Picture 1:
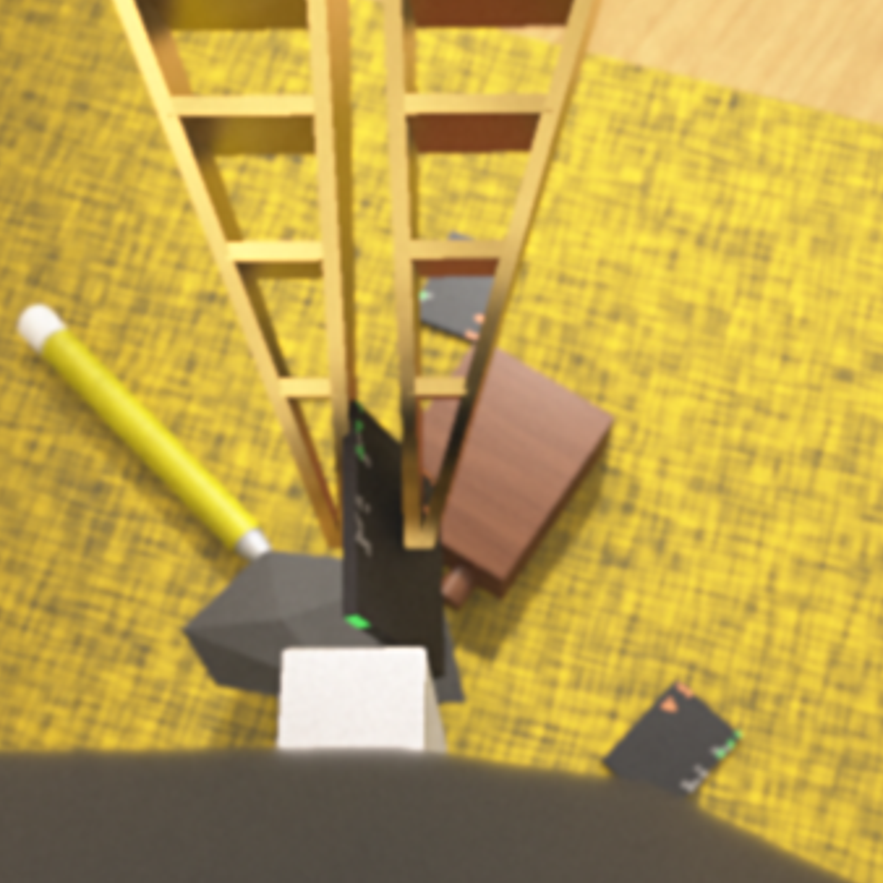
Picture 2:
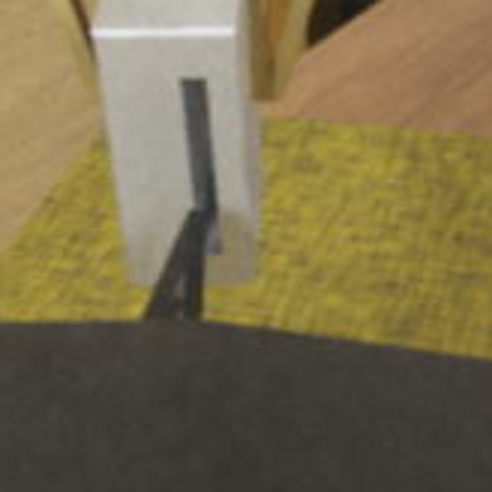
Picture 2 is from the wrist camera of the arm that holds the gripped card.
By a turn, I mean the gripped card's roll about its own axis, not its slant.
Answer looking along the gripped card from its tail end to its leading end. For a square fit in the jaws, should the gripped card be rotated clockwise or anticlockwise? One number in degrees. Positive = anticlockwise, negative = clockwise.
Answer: 24
